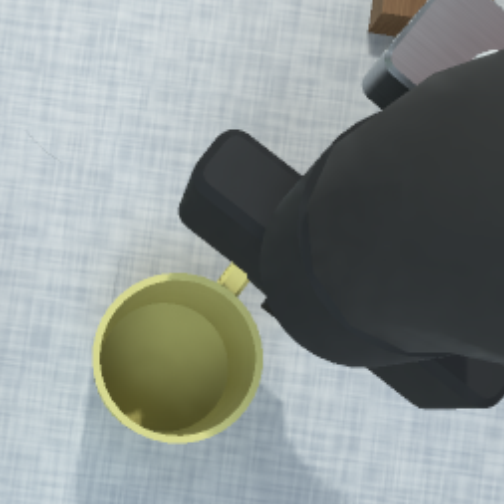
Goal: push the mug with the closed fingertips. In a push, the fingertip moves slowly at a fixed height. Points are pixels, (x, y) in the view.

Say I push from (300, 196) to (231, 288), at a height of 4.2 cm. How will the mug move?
It slides along with almost no turn.
